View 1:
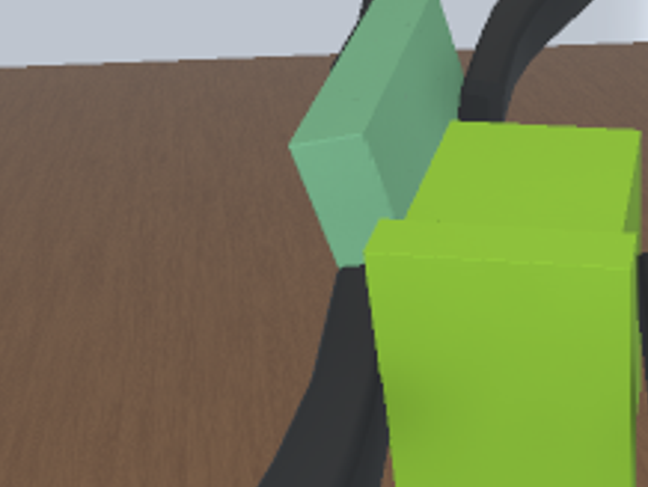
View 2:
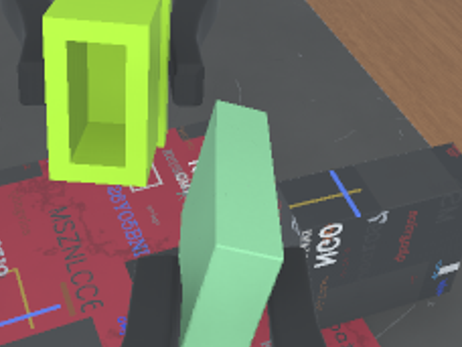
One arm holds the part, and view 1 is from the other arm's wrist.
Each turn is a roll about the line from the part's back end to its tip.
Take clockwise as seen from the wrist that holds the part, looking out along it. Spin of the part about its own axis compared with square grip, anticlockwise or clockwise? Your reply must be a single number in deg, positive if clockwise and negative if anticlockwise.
19.3
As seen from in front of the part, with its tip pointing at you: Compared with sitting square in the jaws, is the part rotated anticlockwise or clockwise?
anticlockwise
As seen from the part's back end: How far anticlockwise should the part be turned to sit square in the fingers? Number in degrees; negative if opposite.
19.3
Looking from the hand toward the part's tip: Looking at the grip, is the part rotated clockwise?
yes
